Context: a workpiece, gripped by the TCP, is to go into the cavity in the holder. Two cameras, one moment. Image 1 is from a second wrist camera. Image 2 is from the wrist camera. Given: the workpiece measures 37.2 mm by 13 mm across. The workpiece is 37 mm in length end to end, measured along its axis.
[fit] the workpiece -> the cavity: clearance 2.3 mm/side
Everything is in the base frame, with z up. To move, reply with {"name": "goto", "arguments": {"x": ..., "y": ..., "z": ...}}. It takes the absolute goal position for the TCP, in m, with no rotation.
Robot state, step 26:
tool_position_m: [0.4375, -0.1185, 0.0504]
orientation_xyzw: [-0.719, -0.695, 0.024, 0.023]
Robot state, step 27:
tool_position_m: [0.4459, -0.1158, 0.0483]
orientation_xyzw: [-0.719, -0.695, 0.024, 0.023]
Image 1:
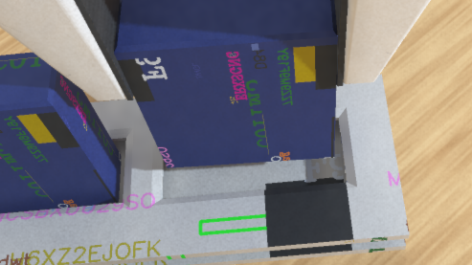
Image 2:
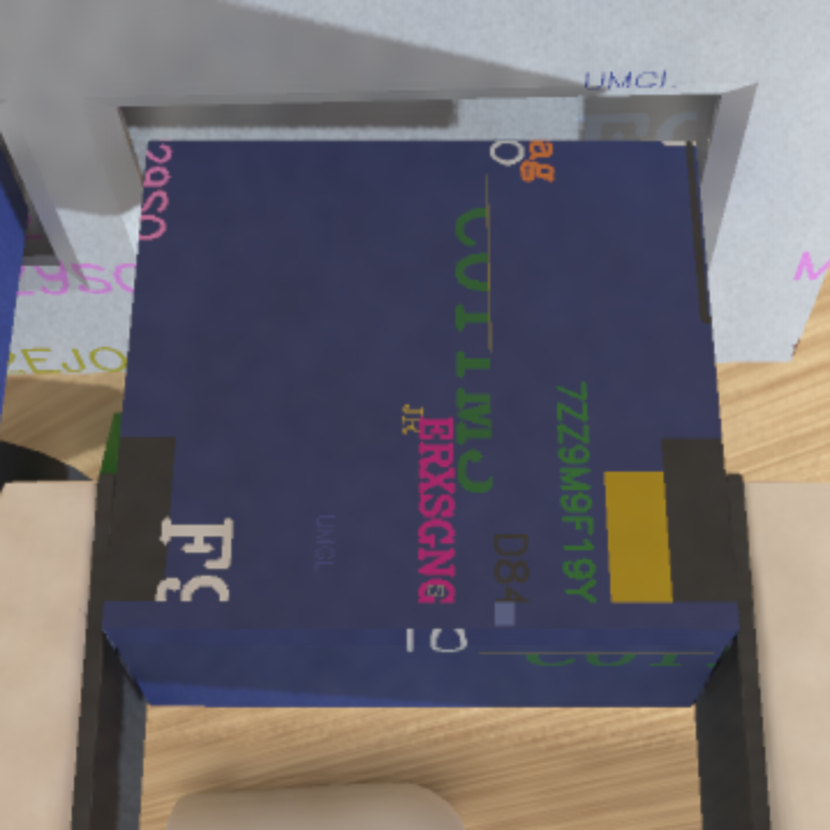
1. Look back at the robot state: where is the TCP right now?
[0.4459, -0.1158, 0.0483]
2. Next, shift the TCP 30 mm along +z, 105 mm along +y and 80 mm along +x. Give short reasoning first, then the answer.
Now at [0.4459, -0.1158, 0.0483]
Move by [0.0800, 0.1050, 0.0300]
x: 0.4459 + 0.0800 = 0.5259
y: -0.1158 + 0.1050 = -0.0108
z: 0.0483 + 0.0300 = 0.0783
Answer: {"name": "goto", "arguments": {"x": 0.5259, "y": -0.0108, "z": 0.0783}}
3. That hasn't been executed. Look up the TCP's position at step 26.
[0.4375, -0.1185, 0.0504]
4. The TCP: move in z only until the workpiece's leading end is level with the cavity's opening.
{"name": "goto", "arguments": {"x": 0.4459, "y": -0.1158, "z": 0.0462}}
